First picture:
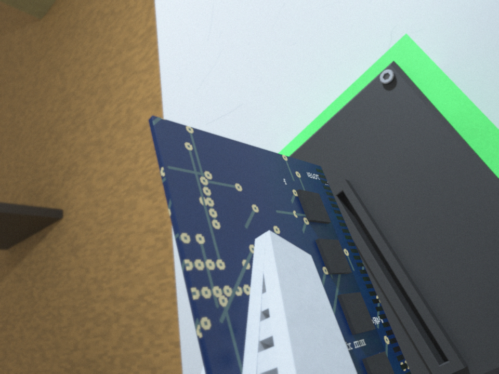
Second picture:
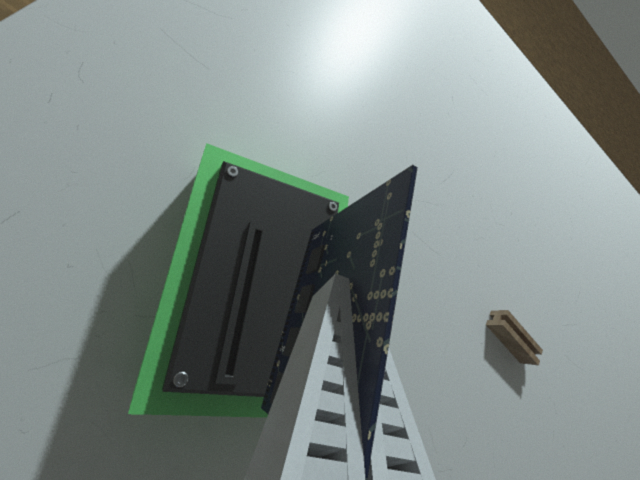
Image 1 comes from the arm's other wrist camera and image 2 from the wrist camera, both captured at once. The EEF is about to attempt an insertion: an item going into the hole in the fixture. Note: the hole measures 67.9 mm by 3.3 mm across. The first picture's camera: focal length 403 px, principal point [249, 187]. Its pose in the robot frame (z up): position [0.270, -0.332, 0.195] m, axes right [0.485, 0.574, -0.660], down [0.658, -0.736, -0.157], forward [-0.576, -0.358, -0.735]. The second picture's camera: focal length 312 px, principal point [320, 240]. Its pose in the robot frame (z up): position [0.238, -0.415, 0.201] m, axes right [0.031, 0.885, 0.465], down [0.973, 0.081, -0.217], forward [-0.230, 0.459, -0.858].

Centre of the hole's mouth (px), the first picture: [385, 268]
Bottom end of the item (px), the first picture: [363, 269]
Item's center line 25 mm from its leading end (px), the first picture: [309, 270]
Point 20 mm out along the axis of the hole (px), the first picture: [359, 267]
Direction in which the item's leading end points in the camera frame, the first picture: [0.69, 0.13, 0.71]
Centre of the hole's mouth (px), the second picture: [245, 297]
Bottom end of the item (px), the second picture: [290, 310]
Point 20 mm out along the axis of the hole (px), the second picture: [257, 294]
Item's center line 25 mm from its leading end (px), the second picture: [319, 307]
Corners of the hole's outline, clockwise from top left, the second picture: [255, 229], [262, 231], [232, 376], [225, 375]
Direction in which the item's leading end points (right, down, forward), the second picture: [-0.43, 0.23, 0.87]
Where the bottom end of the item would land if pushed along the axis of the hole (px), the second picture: [259, 312]
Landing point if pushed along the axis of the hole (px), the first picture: [413, 269]

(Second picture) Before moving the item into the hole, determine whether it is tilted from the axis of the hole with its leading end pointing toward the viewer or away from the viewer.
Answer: Away

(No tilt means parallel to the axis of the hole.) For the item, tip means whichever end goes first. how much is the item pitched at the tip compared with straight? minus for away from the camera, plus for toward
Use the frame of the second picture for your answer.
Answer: -2°

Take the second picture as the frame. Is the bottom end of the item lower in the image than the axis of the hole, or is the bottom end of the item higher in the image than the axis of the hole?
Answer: Lower

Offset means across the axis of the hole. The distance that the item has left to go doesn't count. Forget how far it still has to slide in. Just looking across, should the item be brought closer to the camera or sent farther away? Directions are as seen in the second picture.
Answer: closer

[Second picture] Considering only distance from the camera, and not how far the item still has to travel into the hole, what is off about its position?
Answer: It is too far from the camera

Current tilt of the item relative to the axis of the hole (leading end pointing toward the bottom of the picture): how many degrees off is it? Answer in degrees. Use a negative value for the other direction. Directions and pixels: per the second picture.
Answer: 1

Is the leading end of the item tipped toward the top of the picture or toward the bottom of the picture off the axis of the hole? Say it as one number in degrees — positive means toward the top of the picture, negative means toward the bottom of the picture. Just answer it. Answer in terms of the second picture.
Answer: -1

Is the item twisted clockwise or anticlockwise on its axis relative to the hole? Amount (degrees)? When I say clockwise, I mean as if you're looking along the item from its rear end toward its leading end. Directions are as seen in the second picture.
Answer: 7° clockwise

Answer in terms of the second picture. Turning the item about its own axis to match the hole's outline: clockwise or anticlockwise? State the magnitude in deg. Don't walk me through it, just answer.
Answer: 7° anticlockwise
